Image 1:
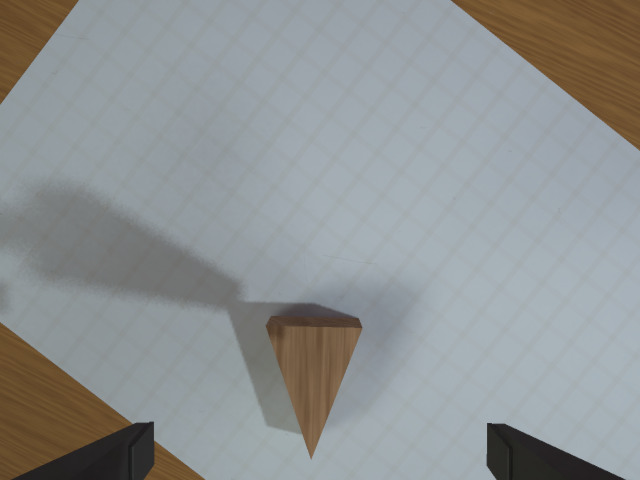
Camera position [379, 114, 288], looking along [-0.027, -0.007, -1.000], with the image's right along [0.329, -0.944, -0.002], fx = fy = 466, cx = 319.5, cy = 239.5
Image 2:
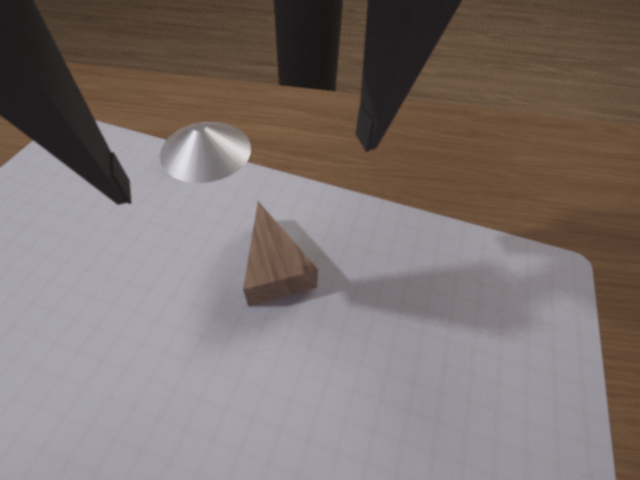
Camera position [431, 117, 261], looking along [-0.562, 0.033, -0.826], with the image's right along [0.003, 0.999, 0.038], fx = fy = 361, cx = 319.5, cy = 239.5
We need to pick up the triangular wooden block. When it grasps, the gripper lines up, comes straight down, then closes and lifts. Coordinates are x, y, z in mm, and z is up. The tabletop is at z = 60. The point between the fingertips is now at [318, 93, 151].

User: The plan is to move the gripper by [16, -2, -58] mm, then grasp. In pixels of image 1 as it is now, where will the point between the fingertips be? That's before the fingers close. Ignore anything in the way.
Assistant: [337, 344]

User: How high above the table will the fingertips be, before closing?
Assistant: 33 mm

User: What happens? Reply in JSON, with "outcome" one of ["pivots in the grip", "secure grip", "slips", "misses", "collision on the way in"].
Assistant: {"outcome": "misses"}

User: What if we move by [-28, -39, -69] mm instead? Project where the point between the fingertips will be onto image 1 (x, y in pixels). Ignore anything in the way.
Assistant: [382, 458]

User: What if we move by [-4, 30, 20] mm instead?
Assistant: [204, 456]

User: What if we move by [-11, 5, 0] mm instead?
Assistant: [293, 471]

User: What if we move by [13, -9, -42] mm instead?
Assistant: [354, 369]

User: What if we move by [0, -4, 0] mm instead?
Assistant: [334, 448]

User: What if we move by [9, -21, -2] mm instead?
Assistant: [395, 436]

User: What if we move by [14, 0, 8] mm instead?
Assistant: [337, 409]
